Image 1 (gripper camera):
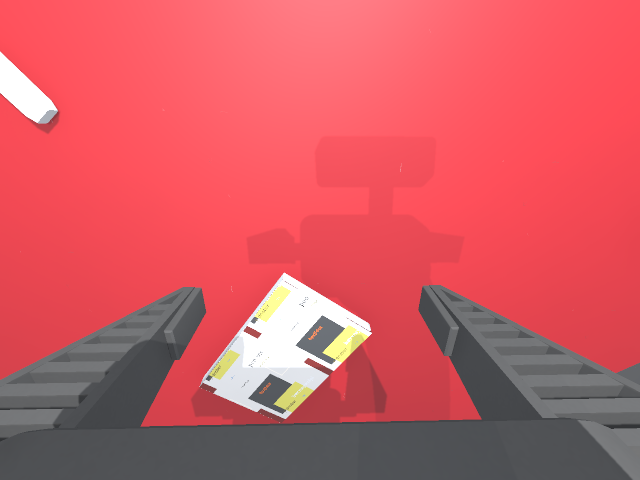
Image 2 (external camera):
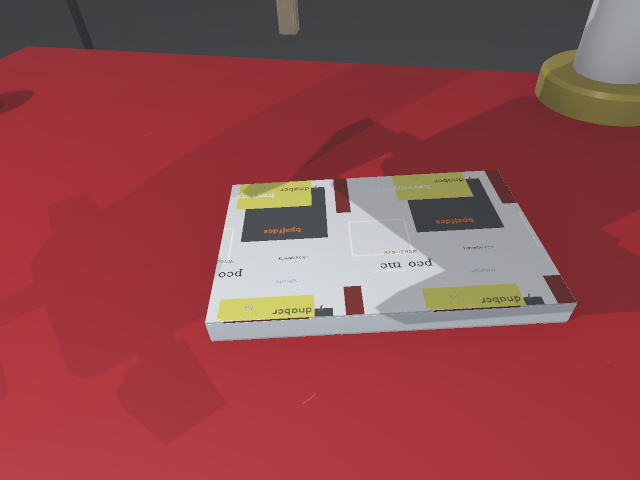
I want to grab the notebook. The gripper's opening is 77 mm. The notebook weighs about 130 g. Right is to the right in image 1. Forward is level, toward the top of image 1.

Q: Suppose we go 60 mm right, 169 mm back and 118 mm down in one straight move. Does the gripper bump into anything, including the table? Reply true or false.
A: true
